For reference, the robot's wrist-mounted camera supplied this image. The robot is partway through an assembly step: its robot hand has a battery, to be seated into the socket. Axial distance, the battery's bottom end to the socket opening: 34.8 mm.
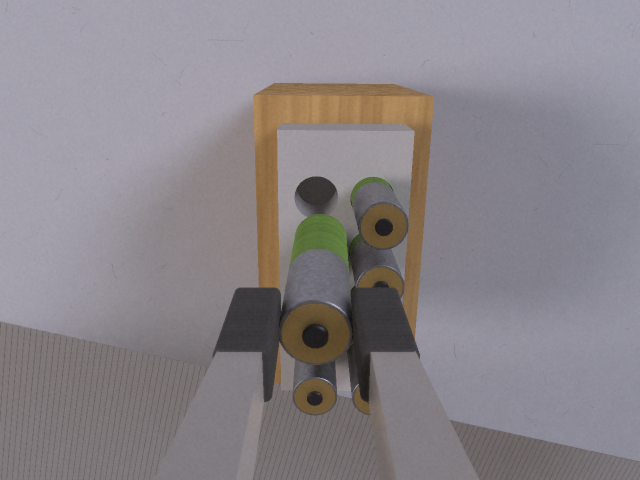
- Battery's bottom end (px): [320, 237]
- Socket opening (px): [316, 197]
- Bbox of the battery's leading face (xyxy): [295, 213, 346, 261]
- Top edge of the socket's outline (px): [316, 176]
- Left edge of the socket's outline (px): [294, 197]
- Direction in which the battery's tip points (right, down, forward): [0.03, -0.37, 0.93]
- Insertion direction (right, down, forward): [0.00, -0.33, 0.94]
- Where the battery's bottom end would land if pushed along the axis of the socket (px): [319, 205]
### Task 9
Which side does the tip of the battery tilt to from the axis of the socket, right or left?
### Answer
Right
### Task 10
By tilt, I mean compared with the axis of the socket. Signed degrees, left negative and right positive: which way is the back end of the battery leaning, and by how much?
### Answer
-1.6°
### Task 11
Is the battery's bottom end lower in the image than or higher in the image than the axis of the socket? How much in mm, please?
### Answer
Lower, 2.5 mm
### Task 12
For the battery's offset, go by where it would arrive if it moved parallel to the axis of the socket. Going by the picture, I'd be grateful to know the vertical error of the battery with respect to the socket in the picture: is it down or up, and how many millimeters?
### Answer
Down, 2.5 mm
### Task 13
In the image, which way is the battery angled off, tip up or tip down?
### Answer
Tip up
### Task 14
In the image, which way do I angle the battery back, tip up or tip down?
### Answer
Tip down
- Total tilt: 3.1 deg
